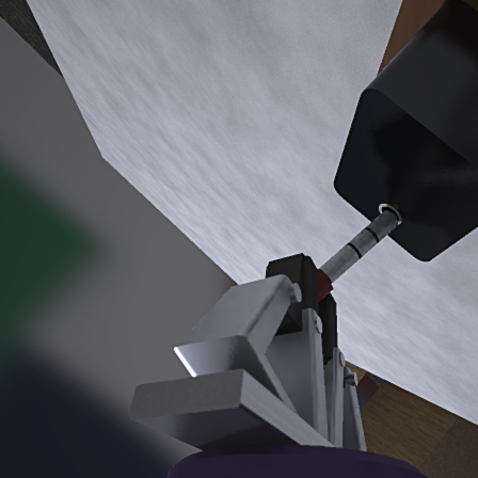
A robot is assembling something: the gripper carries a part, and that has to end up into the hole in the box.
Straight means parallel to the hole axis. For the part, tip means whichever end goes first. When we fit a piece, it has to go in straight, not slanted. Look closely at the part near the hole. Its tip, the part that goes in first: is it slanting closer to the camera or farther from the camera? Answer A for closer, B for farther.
A

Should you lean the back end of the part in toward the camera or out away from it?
toward

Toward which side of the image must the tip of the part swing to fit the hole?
Left

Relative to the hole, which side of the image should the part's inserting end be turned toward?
Left

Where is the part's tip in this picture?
(392, 216)

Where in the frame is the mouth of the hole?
(390, 214)

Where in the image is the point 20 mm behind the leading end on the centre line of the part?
(346, 257)

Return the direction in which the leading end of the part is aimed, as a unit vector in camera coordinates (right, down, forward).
[0.75, -0.66, 0.04]

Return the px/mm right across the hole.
3.1

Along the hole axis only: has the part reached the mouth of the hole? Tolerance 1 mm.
yes

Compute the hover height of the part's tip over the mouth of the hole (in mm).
0.5 mm

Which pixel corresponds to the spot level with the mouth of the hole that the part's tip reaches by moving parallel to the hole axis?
(393, 215)

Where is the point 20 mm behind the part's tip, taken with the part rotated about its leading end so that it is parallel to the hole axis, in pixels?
(353, 262)
